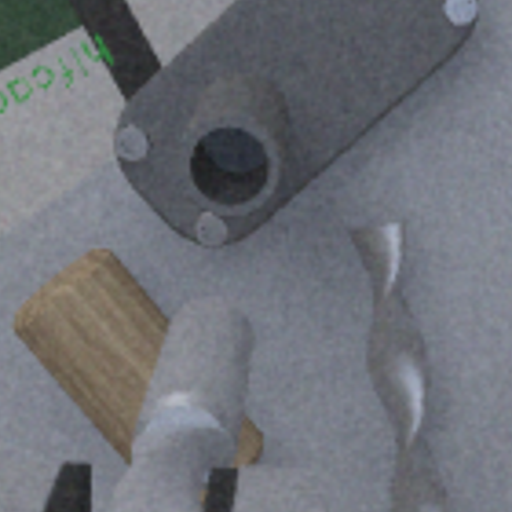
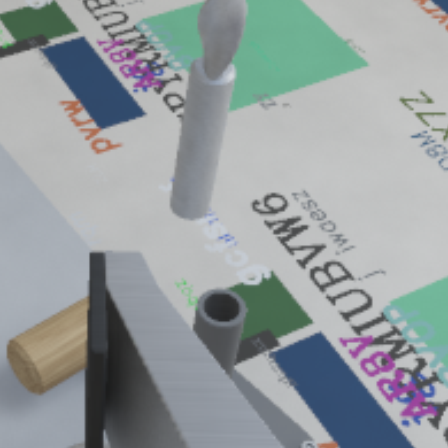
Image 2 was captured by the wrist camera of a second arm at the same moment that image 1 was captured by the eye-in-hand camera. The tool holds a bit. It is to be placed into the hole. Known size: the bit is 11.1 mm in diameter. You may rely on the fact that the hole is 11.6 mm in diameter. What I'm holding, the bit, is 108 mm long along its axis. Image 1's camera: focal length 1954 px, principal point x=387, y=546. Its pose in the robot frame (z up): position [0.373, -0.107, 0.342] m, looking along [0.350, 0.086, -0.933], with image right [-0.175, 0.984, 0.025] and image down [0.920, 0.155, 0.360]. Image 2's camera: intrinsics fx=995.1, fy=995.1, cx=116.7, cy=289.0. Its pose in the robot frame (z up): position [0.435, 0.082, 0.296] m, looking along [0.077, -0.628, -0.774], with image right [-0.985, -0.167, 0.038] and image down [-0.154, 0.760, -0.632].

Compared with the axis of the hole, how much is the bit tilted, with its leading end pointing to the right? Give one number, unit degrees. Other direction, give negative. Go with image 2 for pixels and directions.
-1.5
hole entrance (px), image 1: x=229, y=166
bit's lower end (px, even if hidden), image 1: x=211, y=337
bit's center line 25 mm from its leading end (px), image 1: x=199, y=387
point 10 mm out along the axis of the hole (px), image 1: x=226, y=179
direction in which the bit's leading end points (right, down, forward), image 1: [-0.03, -0.34, 0.94]
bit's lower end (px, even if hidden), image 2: x=189, y=208
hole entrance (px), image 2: x=221, y=307
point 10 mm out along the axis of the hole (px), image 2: x=225, y=286
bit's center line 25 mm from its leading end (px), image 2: x=200, y=140
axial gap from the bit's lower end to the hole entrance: 43 mm
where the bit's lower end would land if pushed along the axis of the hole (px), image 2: x=176, y=304
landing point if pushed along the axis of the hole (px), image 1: x=228, y=261

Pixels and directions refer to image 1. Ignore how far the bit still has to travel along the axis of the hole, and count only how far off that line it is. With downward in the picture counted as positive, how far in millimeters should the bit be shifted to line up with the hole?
-14 mm
